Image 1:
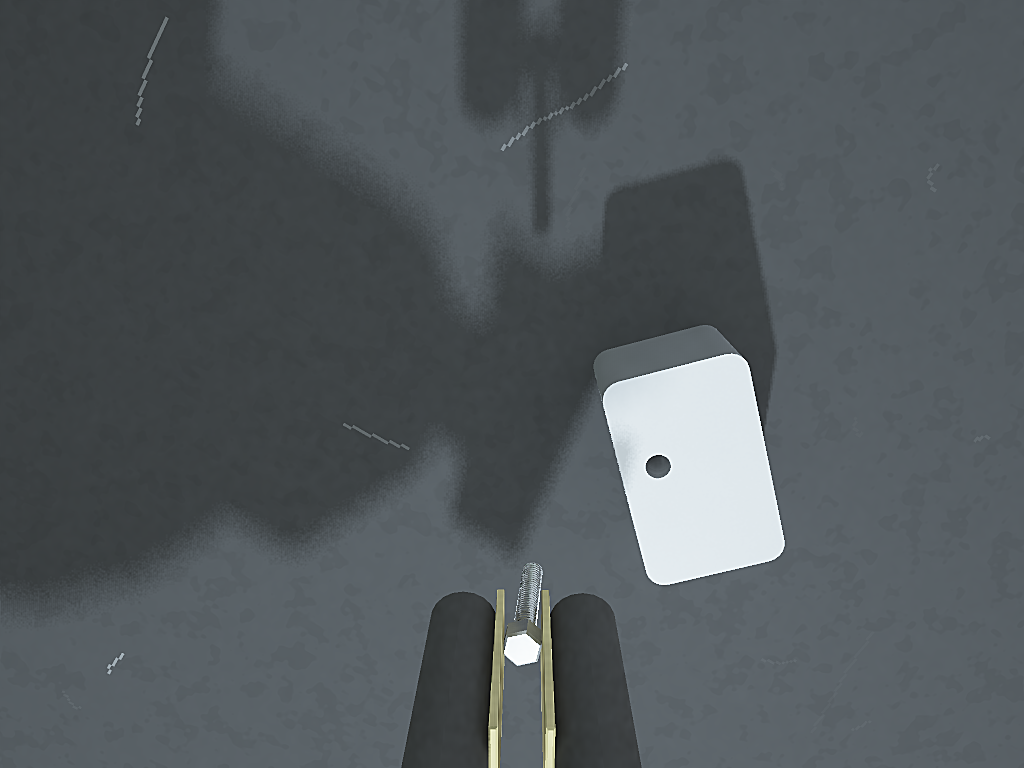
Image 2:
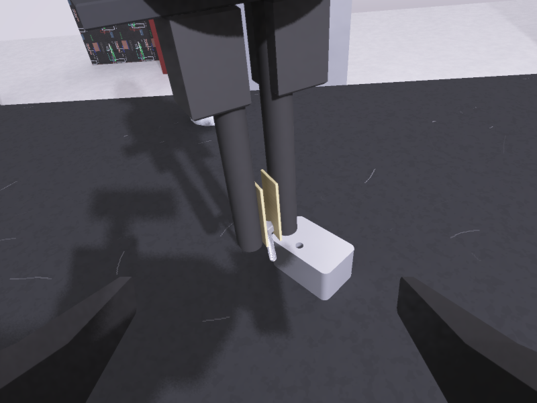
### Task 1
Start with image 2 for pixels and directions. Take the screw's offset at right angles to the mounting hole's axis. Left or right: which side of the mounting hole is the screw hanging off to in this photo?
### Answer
left
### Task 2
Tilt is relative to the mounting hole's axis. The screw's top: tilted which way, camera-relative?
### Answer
Toward the camera.
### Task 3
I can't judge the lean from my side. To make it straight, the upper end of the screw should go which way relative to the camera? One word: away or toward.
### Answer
away
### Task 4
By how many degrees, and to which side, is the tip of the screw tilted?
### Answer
4° to the right
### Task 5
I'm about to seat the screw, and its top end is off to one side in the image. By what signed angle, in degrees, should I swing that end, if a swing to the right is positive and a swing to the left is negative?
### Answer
4°
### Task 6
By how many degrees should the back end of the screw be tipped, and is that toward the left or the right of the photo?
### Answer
4°, toward the right.
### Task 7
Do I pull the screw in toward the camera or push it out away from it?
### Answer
Push it out away from the camera, 26 mm.
